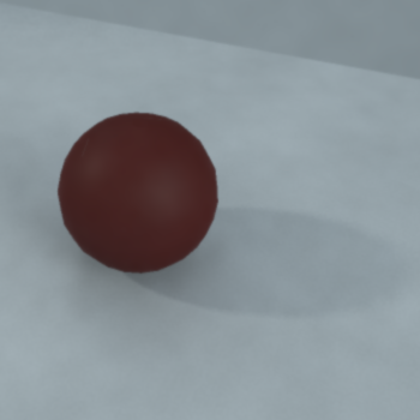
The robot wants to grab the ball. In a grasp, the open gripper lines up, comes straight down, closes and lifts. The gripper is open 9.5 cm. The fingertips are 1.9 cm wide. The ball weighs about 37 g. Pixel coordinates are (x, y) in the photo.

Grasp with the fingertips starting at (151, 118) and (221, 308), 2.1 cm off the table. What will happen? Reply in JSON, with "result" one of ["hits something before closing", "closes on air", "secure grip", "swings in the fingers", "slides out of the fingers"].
{"result": "secure grip"}
